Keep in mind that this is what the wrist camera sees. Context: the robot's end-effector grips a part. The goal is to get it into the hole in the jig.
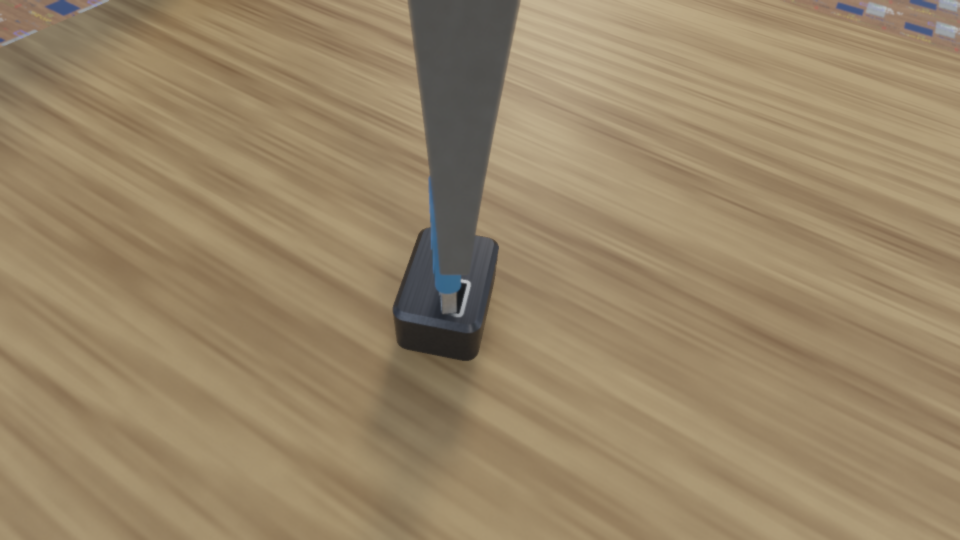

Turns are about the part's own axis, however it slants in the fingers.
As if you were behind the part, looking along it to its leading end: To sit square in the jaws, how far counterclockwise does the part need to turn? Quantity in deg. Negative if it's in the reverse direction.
-6
